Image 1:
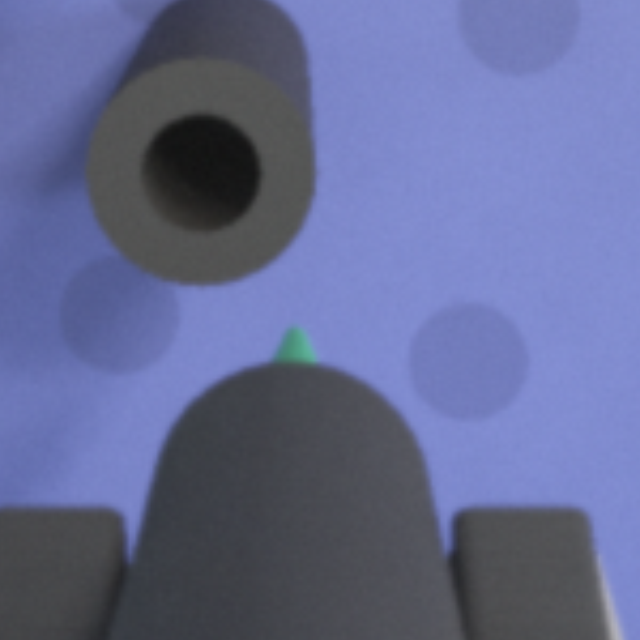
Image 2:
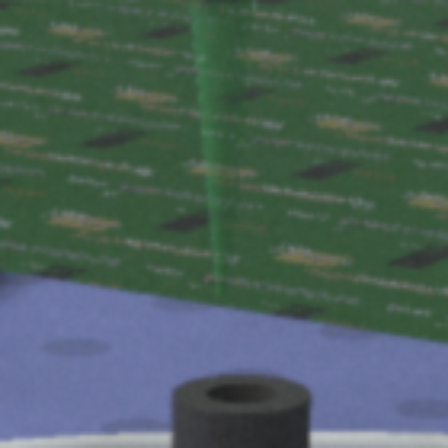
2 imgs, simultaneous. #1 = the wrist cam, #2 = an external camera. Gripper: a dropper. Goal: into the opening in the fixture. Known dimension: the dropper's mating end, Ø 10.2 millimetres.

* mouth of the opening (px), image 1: (201, 173)
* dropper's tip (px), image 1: (294, 337)
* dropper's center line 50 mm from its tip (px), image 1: (291, 498)
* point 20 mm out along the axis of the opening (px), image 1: (191, 218)
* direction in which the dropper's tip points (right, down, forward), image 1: [0.01, -0.02, 1.00]
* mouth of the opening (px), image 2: (241, 393)
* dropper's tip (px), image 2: (223, 294)
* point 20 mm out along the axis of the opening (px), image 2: (243, 267)
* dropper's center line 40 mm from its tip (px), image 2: (222, 47)
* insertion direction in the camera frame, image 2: [-0.03, 0.98, 0.20]
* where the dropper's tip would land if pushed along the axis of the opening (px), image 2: (222, 366)
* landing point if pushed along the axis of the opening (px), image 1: (294, 304)

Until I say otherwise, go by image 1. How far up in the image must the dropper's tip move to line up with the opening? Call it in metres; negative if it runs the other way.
0.012

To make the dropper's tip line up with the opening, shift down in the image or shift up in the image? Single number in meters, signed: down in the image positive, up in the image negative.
-0.012

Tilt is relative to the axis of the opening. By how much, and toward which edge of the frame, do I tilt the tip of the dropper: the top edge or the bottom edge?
3° toward the top edge

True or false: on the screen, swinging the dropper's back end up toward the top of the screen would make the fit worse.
True

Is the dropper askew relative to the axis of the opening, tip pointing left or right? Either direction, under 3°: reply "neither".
neither

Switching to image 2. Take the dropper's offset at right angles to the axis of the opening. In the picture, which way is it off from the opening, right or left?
left
